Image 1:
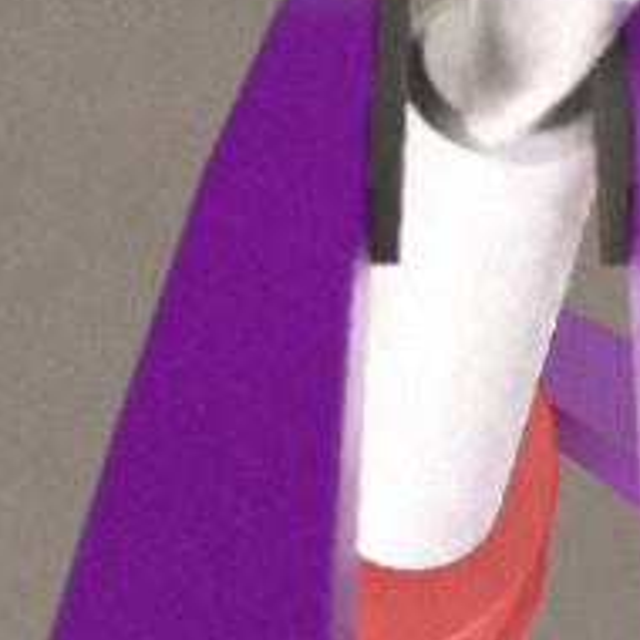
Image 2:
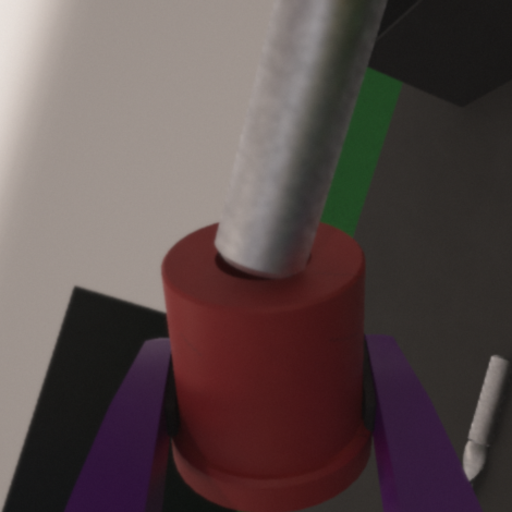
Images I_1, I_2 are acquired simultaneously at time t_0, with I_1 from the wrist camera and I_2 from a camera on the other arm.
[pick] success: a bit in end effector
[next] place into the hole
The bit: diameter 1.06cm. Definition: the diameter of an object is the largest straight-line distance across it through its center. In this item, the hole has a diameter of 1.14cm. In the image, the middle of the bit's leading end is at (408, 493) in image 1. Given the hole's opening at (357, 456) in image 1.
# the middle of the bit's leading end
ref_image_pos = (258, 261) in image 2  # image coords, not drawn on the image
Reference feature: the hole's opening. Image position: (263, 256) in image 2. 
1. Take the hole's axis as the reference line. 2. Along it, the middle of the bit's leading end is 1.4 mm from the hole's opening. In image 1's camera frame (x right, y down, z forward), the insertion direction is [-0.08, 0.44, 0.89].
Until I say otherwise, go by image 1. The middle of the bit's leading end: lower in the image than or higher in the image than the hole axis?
Lower

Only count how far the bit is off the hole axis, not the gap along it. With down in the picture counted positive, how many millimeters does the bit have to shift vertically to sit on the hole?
-2.4 mm

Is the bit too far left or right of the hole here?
right
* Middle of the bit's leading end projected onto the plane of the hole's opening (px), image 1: (407, 498)
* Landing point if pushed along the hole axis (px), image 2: (259, 272)
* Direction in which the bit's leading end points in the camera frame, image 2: [-0.26, 0.87, 0.41]
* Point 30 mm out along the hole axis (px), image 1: (370, 316)
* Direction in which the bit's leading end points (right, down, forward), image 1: [-0.16, 0.69, 0.71]
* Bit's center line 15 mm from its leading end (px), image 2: (294, 132)

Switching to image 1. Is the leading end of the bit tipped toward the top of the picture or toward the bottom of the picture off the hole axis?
Down

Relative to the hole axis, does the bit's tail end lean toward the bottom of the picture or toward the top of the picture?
Up

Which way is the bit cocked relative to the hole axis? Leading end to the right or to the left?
Left

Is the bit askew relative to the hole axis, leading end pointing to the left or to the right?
Left
